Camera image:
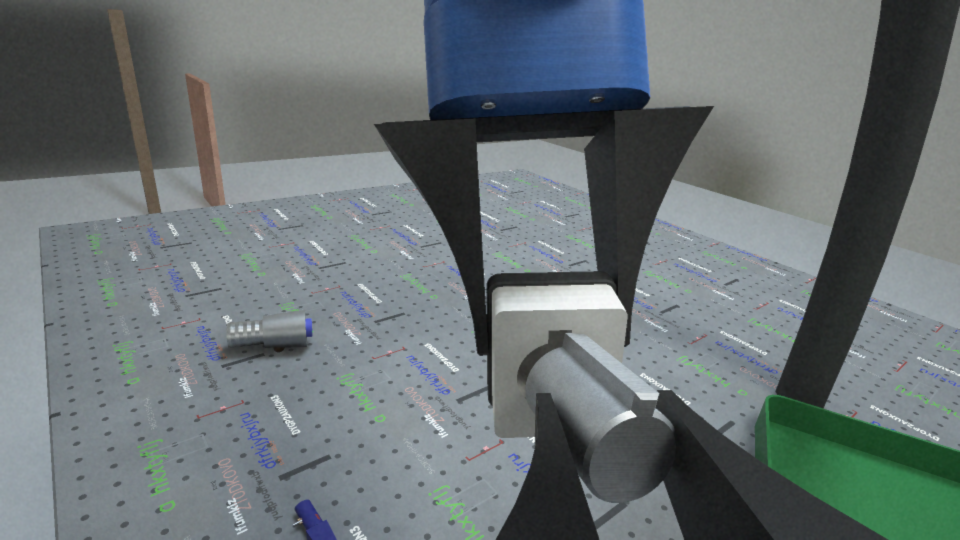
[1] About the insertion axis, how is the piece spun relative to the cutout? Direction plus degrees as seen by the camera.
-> CW 12°
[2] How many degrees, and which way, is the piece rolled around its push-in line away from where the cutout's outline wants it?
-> 12° clockwise.
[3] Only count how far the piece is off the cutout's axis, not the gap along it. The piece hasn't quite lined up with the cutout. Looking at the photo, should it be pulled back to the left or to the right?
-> It should be pulled back to the left.
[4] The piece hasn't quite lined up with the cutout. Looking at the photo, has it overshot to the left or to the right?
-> It has overshot to the right.
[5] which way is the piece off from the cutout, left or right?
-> right
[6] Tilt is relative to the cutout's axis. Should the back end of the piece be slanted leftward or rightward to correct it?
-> It should be slanted leftward.
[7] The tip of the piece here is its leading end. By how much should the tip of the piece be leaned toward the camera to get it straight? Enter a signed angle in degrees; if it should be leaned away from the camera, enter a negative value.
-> 4°
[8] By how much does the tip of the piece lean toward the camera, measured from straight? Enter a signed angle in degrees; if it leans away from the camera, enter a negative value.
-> -4°
